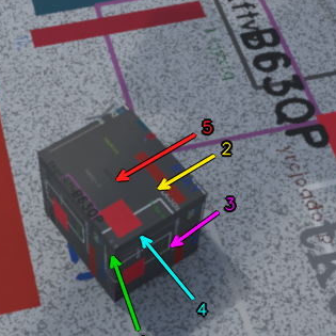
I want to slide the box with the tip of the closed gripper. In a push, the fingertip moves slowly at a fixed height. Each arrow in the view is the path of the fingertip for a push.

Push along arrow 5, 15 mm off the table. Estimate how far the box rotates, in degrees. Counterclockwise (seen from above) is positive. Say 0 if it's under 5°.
31
